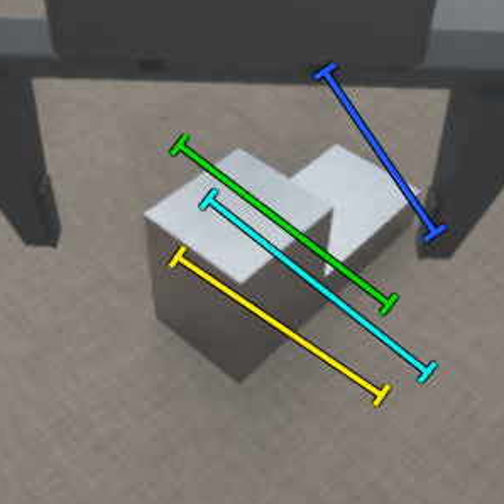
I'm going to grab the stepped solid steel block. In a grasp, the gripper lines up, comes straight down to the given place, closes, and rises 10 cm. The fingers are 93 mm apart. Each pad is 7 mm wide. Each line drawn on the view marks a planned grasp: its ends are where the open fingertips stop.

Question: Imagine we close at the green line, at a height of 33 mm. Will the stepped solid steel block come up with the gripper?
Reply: Yes
